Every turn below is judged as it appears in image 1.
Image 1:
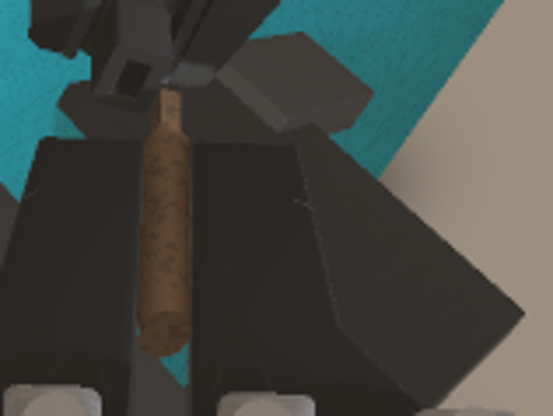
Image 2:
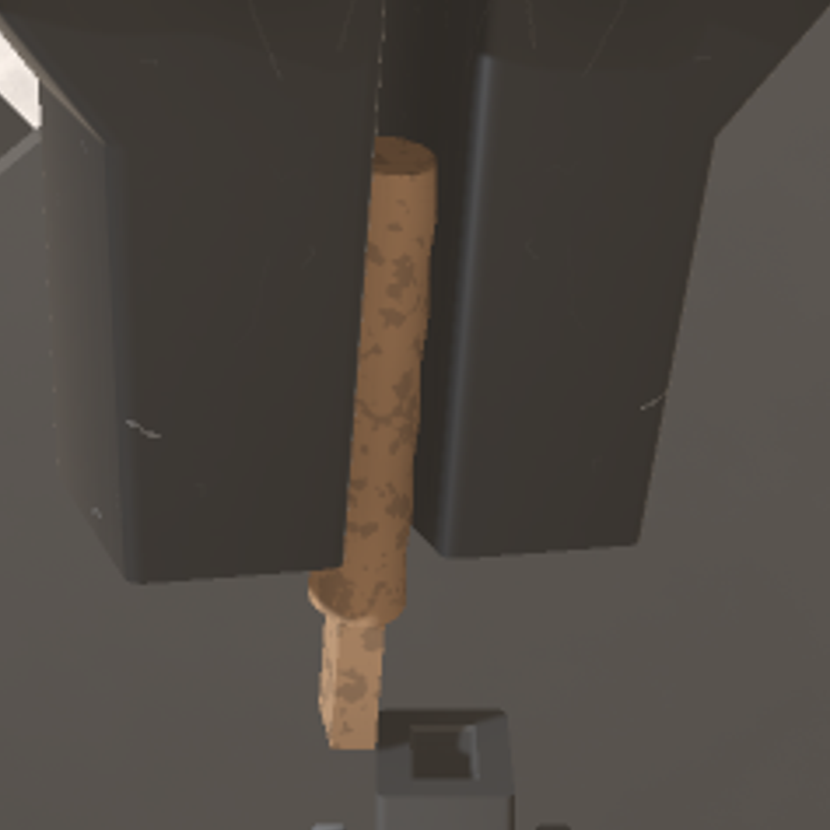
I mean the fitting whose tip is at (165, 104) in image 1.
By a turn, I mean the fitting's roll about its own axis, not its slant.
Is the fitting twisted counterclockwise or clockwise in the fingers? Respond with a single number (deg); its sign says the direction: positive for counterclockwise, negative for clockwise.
-12
